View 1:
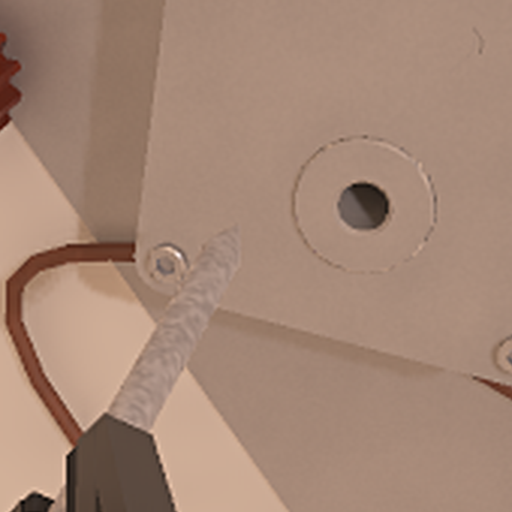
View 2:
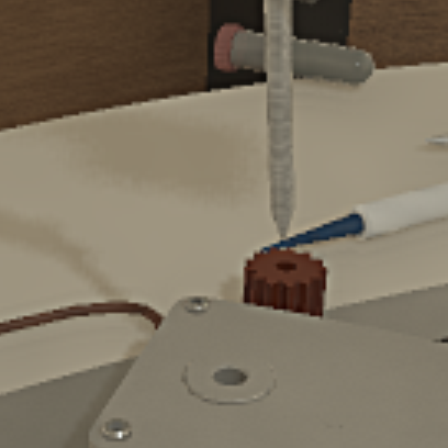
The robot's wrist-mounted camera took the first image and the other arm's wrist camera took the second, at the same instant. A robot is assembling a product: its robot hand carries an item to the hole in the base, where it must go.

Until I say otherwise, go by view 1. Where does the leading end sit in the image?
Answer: (237, 226)
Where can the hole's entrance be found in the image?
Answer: (361, 208)
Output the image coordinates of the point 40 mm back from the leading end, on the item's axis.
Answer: (135, 408)
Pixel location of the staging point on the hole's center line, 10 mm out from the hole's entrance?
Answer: (344, 237)
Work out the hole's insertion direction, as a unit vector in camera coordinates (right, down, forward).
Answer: [0.40, -0.53, 0.75]
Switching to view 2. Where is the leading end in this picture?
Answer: (283, 239)
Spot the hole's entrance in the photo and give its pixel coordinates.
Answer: (229, 374)
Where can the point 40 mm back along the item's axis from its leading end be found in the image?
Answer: (278, 57)
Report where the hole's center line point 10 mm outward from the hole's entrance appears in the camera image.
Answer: (231, 334)
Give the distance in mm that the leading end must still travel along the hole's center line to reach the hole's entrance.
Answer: 28.8 mm
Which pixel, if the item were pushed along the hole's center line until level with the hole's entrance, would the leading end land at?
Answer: (274, 356)
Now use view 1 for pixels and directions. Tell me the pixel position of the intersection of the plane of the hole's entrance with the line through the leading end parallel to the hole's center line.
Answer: (300, 143)
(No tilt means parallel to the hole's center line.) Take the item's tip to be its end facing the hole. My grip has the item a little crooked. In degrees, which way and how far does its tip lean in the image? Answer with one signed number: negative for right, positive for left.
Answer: 2°
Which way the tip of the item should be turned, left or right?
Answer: It should be turned to the right.
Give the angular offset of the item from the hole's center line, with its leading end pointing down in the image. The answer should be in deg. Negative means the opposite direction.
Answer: -4
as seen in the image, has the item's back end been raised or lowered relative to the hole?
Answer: it's been lowered.
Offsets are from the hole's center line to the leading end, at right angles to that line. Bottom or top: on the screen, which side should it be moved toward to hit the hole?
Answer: bottom
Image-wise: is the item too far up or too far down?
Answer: Too far up
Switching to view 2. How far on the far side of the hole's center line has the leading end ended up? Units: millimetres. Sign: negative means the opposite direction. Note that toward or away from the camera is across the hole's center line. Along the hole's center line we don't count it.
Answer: 8.0
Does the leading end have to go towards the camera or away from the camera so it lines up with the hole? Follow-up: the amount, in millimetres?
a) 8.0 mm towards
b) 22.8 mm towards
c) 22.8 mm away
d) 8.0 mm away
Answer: a
